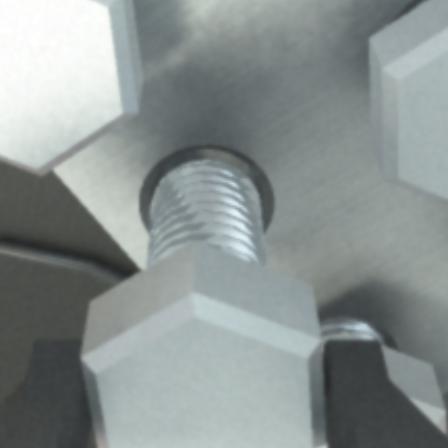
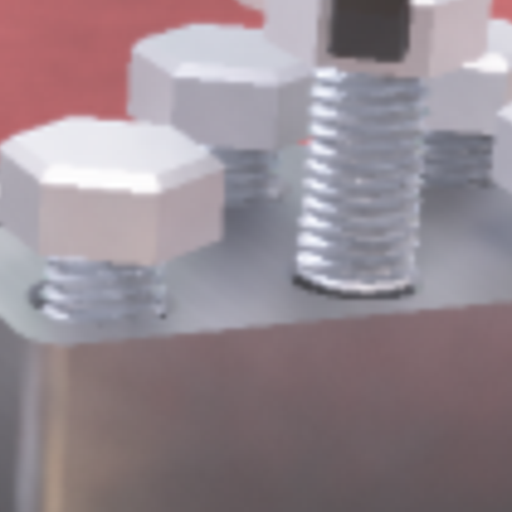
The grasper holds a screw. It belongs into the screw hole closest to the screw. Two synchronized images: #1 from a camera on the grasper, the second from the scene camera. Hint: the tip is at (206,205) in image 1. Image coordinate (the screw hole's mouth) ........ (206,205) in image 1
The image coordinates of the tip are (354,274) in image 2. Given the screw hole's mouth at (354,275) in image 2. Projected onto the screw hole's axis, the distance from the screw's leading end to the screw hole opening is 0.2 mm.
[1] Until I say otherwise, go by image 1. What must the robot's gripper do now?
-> It's lined up and straight, so slide it straight in.
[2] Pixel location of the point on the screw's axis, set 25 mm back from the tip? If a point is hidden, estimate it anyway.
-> (206,287)
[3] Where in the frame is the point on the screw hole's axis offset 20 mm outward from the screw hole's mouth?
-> (206,268)
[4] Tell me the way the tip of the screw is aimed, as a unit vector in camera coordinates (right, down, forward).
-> [0.00, -0.46, 0.89]
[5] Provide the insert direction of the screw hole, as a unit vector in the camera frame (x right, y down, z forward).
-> [0.00, -0.46, 0.89]
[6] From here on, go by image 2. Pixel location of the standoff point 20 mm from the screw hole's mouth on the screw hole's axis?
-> (364,161)
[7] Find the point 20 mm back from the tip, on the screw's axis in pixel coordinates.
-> (364,160)
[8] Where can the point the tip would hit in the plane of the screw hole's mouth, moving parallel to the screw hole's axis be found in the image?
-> (354,275)
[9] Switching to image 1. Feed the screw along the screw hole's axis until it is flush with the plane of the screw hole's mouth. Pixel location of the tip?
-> (206,204)
